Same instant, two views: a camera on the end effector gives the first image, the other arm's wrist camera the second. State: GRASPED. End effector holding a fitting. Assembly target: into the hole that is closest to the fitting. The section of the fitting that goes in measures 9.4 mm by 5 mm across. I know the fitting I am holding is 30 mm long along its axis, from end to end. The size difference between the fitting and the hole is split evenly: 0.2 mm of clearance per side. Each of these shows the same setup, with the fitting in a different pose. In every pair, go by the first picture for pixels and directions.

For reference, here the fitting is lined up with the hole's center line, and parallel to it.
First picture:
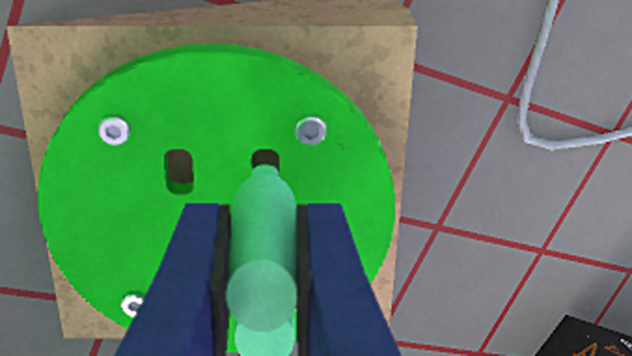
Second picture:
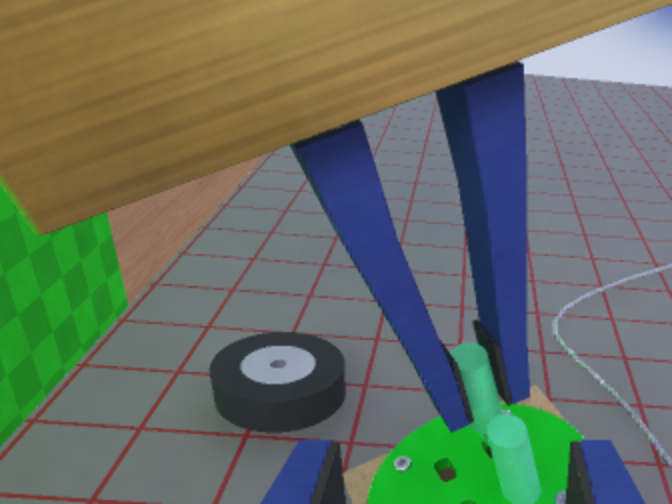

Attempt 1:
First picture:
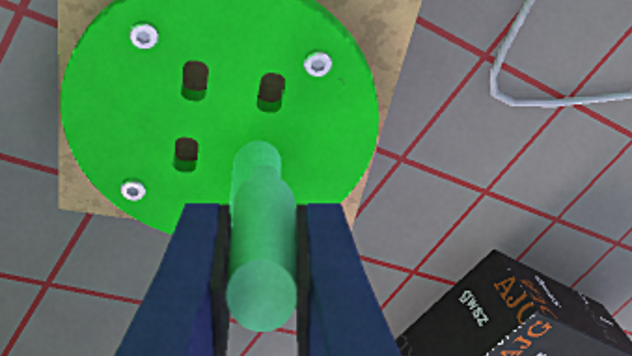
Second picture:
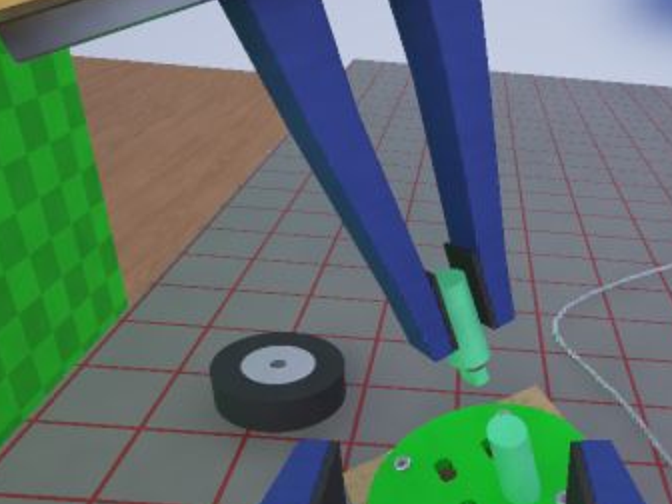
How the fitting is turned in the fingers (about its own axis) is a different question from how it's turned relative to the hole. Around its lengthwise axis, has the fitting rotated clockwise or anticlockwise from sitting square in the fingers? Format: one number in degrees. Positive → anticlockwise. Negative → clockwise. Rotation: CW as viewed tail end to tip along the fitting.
0
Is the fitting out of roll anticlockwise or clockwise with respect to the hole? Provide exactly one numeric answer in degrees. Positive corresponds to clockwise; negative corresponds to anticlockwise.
-10
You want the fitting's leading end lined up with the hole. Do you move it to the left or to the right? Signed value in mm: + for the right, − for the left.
0.2
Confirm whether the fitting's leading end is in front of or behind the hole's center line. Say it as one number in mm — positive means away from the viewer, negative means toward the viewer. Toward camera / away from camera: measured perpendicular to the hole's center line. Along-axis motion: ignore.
1.5
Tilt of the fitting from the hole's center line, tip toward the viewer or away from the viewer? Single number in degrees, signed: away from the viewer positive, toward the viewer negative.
8
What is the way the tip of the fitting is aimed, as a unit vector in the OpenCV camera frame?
[0.00, -0.49, 0.87]
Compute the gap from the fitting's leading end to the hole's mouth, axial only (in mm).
29.3 mm
